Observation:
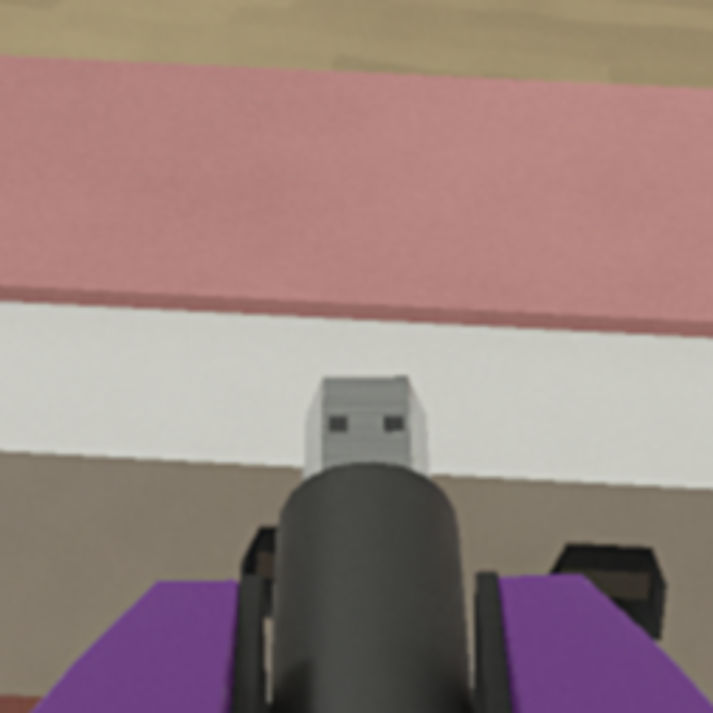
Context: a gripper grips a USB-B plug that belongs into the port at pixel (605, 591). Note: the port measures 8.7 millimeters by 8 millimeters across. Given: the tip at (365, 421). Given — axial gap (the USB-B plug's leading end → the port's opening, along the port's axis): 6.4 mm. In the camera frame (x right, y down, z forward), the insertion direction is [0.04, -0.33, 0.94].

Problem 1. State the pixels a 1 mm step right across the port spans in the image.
14.0
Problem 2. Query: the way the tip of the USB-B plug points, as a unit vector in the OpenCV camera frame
[0.00, -0.34, 0.94]
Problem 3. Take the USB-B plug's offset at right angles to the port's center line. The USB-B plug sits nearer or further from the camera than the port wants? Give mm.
Nearer, 18.8 mm.
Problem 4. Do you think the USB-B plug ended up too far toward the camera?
Yes
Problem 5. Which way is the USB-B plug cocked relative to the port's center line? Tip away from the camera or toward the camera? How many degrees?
Toward, 1°
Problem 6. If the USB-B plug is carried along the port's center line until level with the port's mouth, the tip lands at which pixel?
(368, 369)
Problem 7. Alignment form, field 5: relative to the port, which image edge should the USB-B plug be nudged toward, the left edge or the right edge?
Right edge
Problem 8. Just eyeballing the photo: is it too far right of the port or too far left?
It's too far left.
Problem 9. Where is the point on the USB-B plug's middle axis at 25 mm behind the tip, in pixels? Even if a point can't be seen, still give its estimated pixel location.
(370, 683)
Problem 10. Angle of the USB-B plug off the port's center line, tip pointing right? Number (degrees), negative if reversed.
-2
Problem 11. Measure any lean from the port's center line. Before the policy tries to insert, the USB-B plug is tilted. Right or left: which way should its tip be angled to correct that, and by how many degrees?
Right, 2 degrees
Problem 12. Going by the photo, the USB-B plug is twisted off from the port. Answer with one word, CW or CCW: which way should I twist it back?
CW
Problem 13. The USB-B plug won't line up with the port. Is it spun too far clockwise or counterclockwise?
It's spun 3° too far counterclockwise.
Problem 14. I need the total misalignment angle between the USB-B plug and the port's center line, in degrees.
2°
